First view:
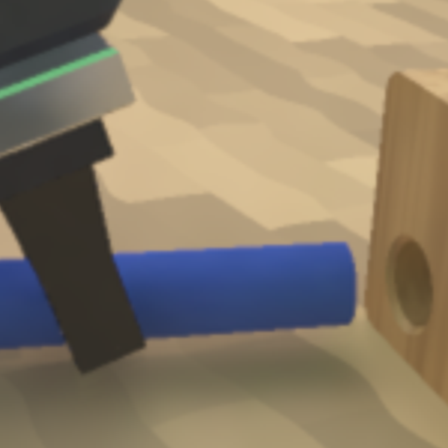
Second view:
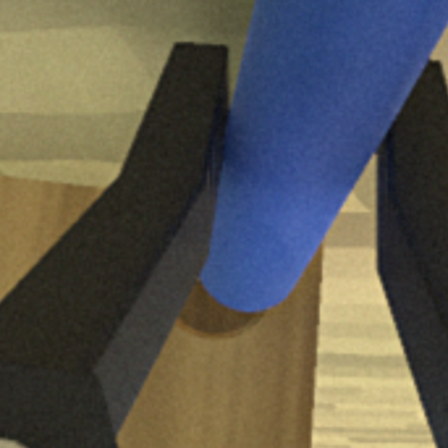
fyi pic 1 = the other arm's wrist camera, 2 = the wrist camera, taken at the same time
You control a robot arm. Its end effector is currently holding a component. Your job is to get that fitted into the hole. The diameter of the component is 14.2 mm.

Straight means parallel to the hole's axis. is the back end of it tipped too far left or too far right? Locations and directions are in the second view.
right

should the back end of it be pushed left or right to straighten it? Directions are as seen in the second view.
left

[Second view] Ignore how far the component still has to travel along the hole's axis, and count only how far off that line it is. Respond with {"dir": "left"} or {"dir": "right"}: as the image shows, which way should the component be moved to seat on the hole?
{"dir": "left"}

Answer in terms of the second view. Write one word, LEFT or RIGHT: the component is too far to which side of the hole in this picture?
RIGHT

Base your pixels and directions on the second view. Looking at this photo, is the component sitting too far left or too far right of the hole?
It's sitting too far right.
